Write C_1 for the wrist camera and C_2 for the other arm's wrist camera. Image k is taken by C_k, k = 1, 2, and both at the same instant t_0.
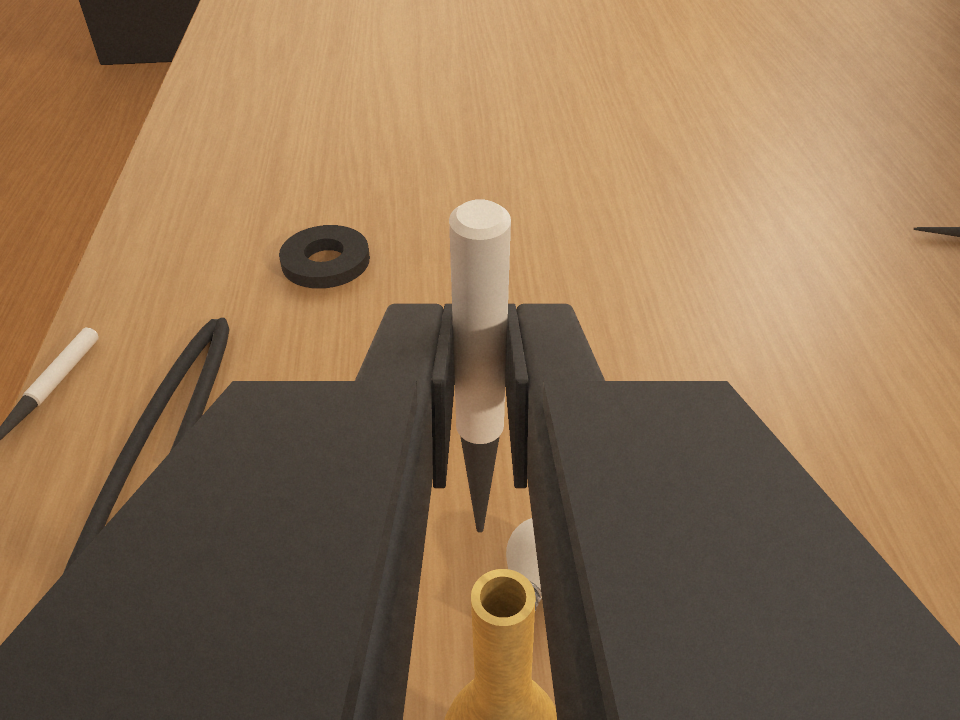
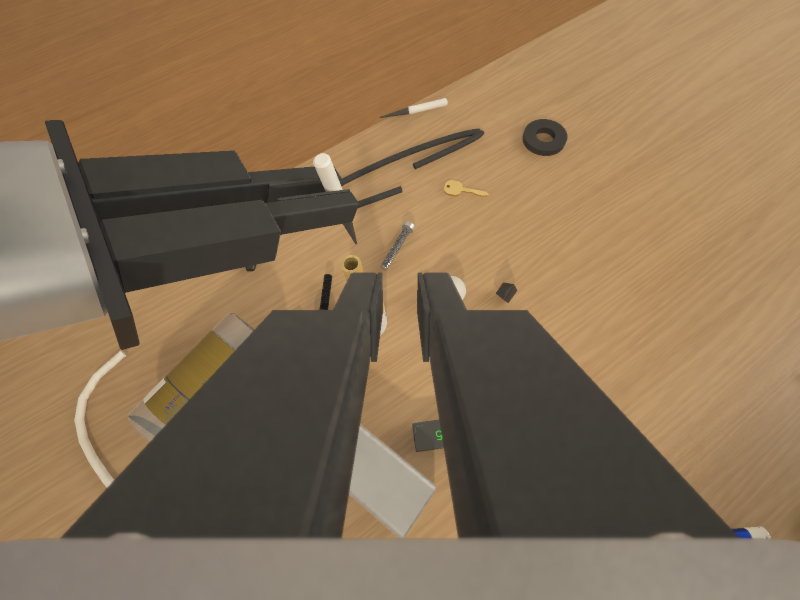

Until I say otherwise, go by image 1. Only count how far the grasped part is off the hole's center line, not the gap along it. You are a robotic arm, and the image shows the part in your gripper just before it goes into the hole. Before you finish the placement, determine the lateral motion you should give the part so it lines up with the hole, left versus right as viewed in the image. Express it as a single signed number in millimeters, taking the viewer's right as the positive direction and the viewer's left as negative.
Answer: +4.5 mm
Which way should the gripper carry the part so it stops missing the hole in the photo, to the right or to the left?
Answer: It should carry it to the right.
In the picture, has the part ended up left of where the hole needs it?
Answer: Yes
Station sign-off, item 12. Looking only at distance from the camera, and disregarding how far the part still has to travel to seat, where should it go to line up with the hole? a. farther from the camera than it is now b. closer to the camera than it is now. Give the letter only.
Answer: b
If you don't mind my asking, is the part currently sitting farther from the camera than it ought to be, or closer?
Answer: farther
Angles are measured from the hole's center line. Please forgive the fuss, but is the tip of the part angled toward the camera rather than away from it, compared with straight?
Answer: No
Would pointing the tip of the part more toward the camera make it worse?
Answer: No
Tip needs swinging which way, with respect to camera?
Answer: Toward the camera.
